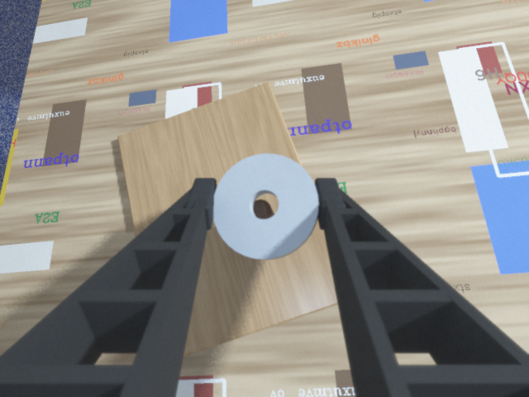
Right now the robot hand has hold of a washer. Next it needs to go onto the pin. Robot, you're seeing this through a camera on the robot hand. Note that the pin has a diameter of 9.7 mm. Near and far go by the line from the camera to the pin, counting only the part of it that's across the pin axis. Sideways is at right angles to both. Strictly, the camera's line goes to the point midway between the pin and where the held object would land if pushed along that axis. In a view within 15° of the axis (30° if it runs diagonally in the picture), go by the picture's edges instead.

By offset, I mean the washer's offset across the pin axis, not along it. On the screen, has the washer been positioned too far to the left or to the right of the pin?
It has been positioned too far to the right.

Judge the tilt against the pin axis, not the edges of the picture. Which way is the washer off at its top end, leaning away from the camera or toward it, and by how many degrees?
Toward the camera, 4°

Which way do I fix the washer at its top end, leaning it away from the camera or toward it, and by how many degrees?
Away from the camera, 4°

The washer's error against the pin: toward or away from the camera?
Toward

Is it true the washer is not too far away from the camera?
Yes

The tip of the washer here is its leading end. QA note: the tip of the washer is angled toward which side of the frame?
Right

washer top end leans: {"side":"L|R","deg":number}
{"side":"L","deg":5}

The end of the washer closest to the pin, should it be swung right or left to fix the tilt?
It should be swung left.
